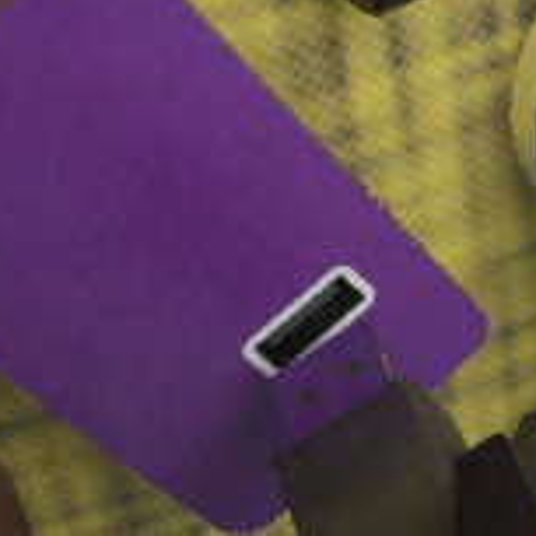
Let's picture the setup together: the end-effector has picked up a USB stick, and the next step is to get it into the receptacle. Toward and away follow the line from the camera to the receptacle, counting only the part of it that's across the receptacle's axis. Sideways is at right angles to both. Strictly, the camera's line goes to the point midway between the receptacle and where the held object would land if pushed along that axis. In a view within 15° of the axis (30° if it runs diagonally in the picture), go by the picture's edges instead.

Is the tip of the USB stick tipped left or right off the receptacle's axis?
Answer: Right
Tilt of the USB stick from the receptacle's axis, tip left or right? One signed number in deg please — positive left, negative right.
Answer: -9
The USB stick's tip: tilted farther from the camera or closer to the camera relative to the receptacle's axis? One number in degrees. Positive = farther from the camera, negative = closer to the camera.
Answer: -3
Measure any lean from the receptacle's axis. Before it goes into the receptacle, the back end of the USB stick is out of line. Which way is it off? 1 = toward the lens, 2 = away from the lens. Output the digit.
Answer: 2
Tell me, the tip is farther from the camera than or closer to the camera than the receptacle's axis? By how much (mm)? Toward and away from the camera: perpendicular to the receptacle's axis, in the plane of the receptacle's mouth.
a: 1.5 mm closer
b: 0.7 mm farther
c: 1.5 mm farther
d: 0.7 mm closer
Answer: a
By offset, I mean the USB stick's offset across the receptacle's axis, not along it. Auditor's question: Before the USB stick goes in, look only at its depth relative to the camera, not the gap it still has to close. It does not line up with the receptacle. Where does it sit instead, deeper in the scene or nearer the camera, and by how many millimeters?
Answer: Nearer the camera, 1.5 mm
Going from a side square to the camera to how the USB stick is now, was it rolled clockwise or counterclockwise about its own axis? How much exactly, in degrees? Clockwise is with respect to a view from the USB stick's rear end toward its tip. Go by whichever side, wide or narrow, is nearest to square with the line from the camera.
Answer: 18° counterclockwise
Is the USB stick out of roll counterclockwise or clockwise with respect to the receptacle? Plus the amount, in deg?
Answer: 1° clockwise
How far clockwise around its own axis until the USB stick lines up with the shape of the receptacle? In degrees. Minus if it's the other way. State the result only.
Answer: -1
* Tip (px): [327, 356]
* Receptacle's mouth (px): [309, 323]
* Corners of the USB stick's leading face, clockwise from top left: [266, 376], [363, 313], [386, 334], [291, 397]
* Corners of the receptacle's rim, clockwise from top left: [251, 348], [340, 273], [366, 297], [279, 371]
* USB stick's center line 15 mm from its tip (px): [370, 458]
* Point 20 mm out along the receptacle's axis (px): [387, 430]
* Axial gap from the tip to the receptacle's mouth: 7.7 mm
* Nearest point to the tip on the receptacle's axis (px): [337, 362]
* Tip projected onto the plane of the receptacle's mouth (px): [299, 317]
